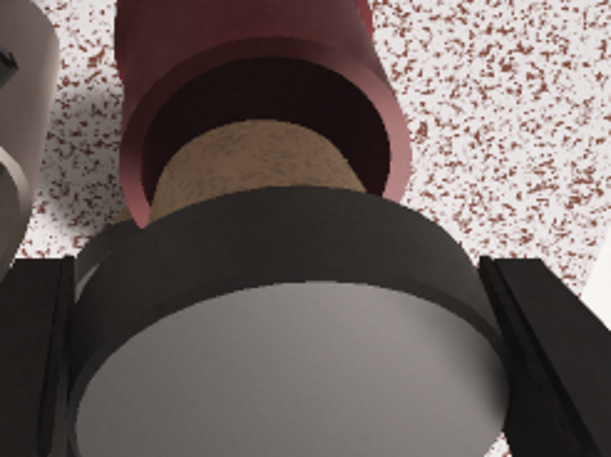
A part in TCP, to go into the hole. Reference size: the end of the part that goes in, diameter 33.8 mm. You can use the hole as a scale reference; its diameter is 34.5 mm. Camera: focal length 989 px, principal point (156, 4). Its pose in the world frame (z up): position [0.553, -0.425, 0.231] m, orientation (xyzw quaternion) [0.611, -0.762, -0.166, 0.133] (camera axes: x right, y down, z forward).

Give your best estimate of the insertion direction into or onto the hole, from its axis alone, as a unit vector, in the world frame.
[0.00, 0.00, -1.00]
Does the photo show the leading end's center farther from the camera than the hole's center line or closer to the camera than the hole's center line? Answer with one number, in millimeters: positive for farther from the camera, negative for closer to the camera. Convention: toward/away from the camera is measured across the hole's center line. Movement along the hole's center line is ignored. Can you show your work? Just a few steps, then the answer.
Leading end at (253, 195), hole at (265, 167)
Gap along the axis ≈ 5.0 mm
Pushed straight in, it lands at (250, 173)
Its miss has a component of 4.4 px farther from the camera
Scale that way ≈ 6.07 px/mm
Offset = 4.4 / 6.07 = 0.7 mm
Final answer: 0.7
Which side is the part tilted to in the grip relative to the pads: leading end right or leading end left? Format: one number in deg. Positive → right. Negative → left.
-2
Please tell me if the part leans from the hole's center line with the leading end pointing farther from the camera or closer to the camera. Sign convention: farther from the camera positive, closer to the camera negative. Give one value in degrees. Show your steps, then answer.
If it were straight, the part would be seen about 36° from end-on
It's seen about 45° from end-on
Its back end leans 45 - 36 = 9° farther from the camera, so its leading end points closer to the camera
Final answer: -9
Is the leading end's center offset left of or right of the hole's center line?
Left
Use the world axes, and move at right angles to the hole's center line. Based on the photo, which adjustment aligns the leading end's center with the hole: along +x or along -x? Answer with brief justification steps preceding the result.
Move right ≈ 2.1 mm, along [-0.04, -1.00, 0.00]
Move farther from the camera ≈ -0.7 mm, along [-1.00, 0.04, 0.00]
x: 2.1 × -0.04 + -0.7 × -1.0 = 0.6 mm
Final answer: +x
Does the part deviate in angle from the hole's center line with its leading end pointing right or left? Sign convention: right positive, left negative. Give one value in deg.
0
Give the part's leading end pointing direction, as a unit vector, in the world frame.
[0.16, 0.00, -0.99]
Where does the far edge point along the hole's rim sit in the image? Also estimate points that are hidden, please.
(280, 265)
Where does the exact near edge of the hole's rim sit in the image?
(247, 58)
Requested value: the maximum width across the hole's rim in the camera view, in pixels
251 px
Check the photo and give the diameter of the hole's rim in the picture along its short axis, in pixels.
209 px
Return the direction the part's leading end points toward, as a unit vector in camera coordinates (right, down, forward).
[-0.03, -0.55, 0.83]
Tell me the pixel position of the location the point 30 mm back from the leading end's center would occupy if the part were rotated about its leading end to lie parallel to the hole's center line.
(279, 362)
